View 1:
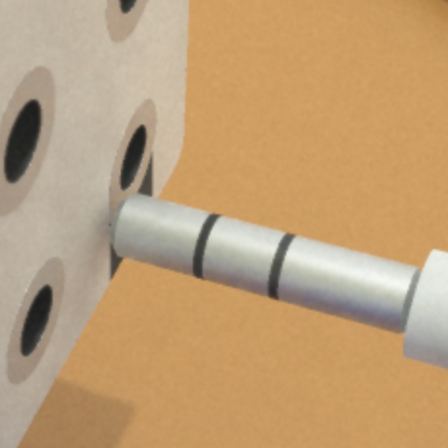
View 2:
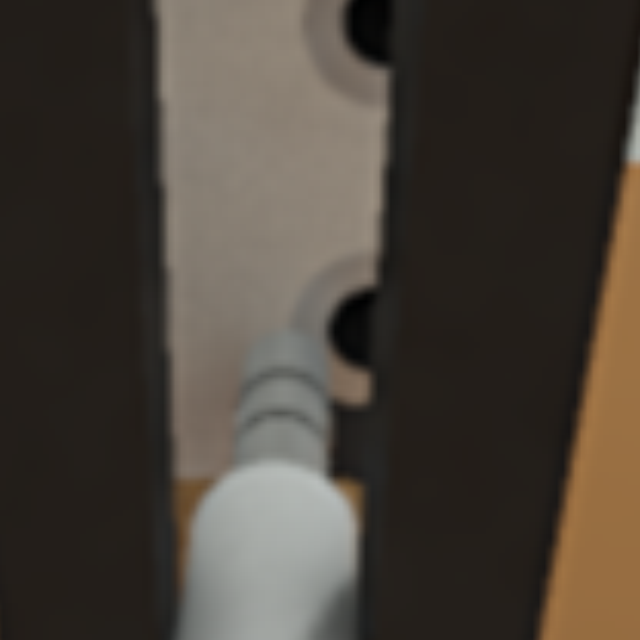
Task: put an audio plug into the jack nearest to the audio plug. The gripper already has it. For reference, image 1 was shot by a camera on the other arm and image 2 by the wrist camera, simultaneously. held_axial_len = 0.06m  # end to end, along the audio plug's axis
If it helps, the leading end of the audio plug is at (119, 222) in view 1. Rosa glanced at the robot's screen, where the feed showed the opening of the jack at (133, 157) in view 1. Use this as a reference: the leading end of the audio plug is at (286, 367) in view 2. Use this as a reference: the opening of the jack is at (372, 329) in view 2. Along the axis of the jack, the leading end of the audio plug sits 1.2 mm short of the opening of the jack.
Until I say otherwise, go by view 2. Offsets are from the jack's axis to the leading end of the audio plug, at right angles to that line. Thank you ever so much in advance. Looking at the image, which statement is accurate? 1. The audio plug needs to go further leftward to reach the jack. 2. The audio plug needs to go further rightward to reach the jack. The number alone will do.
2

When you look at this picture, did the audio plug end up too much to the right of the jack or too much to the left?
left

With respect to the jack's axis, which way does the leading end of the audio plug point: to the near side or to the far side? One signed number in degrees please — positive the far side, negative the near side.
4

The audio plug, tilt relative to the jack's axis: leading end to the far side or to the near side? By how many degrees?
4° to the far side

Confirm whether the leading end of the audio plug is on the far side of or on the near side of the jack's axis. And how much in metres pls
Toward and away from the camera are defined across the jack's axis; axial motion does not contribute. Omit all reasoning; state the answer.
0.002 m to the far side

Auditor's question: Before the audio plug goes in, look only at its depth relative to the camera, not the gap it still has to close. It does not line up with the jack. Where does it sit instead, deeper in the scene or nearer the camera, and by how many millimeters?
Deeper in the scene, 2 mm

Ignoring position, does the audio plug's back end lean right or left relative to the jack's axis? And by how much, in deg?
1° left

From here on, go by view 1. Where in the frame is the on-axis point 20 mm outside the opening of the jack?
(326, 216)

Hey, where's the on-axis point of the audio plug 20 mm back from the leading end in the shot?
(314, 275)

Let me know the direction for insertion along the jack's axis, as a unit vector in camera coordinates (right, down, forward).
[-0.92, -0.30, 0.24]

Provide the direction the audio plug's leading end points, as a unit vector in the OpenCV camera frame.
[-0.92, -0.26, 0.31]

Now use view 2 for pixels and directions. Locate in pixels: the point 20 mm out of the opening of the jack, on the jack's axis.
(379, 455)

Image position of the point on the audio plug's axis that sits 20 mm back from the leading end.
(278, 475)

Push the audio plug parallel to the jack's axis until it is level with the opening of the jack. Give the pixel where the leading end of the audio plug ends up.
(286, 361)

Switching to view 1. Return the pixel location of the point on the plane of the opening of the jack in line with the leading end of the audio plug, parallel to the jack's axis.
(108, 218)

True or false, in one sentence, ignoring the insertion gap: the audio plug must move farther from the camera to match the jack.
True, it must move farther from the camera.

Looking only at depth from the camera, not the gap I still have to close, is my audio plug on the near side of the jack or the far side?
It's on the near side.
